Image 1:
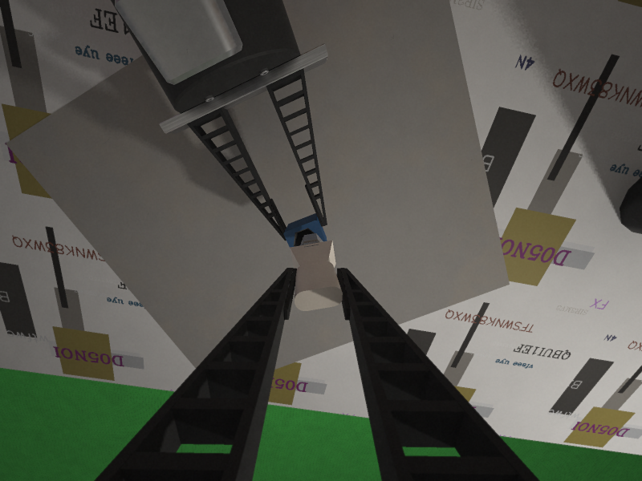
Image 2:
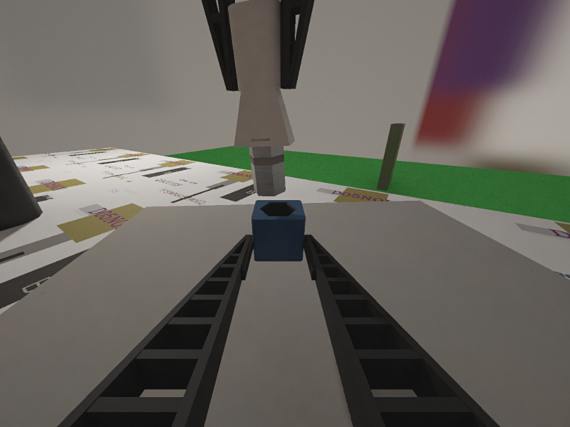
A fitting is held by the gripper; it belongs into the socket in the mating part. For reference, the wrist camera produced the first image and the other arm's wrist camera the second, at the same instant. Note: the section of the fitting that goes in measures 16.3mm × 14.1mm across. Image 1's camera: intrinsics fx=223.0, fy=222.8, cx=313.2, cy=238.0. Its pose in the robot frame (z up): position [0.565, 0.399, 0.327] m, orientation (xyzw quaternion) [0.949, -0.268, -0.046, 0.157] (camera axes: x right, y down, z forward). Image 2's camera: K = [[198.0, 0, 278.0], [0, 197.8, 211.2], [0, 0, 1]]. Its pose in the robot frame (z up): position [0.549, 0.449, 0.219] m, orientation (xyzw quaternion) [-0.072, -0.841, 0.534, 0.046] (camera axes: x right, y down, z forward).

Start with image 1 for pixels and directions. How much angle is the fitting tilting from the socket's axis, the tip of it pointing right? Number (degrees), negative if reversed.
-3
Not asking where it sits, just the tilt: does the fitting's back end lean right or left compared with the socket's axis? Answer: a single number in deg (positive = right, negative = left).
3
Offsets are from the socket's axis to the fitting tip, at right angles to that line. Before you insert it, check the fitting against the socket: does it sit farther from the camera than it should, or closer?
Closer
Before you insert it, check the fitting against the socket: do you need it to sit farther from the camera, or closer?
Farther
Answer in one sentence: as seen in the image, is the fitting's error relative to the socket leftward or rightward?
Its error is rightward.
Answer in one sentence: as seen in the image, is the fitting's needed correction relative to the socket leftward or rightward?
Its needed correction is leftward.
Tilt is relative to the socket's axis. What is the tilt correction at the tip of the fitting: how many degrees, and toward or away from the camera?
2° toward the camera
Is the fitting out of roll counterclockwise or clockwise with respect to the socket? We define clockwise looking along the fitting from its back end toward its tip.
clockwise
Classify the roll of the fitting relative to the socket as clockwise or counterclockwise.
clockwise
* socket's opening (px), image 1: [306, 240]
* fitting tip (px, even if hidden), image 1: [311, 243]
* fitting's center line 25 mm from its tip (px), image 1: [313, 257]
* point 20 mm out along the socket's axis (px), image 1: [304, 250]
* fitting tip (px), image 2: [269, 191]
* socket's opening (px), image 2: [278, 208]
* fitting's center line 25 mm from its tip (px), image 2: [265, 138]
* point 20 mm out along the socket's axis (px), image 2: [278, 170]
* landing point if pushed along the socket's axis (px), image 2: [270, 208]
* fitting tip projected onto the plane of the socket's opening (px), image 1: [311, 239]
